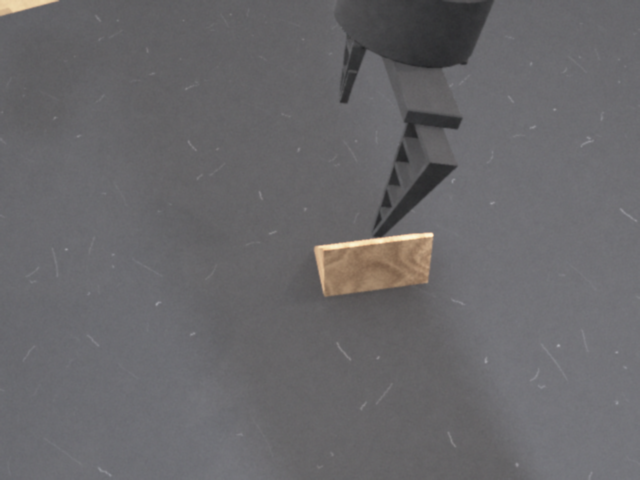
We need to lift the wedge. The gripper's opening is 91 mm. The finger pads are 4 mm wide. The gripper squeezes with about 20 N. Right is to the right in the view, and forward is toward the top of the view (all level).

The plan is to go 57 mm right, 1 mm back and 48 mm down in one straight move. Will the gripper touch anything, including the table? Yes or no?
No
